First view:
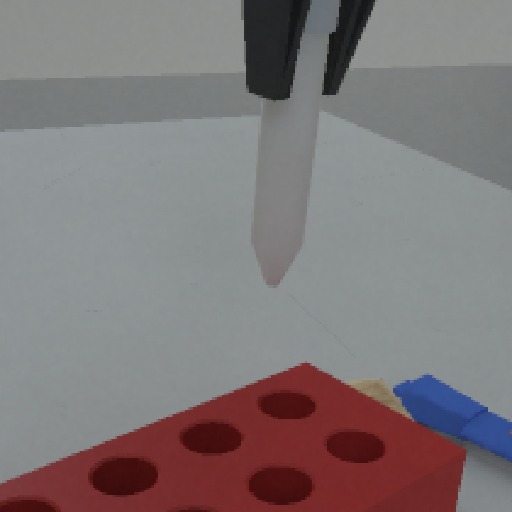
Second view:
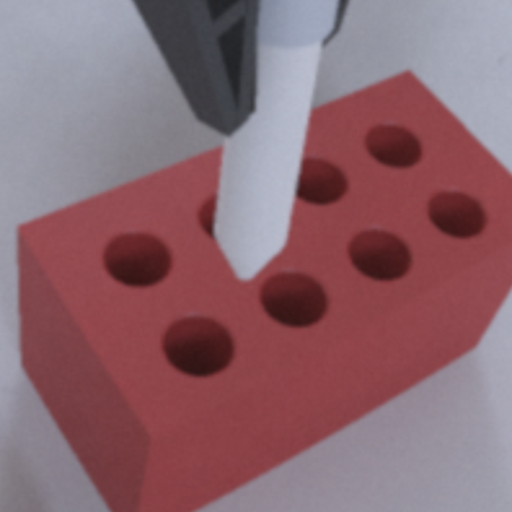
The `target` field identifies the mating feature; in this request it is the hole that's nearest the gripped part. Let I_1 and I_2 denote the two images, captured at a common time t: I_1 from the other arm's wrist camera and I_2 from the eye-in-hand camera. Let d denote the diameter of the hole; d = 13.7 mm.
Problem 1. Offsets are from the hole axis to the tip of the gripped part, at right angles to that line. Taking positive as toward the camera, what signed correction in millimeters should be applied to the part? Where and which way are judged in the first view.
+2.7 mm
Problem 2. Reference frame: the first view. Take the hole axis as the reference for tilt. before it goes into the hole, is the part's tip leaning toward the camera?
no
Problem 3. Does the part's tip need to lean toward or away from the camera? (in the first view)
It needs to lean toward the camera.
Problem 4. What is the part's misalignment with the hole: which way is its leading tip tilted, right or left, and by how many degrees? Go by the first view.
Left, 4 degrees
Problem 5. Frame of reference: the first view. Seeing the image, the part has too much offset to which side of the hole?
The left
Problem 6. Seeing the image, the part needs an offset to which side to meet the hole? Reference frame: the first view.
The right
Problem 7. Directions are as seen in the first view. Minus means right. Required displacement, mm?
-4.8 mm
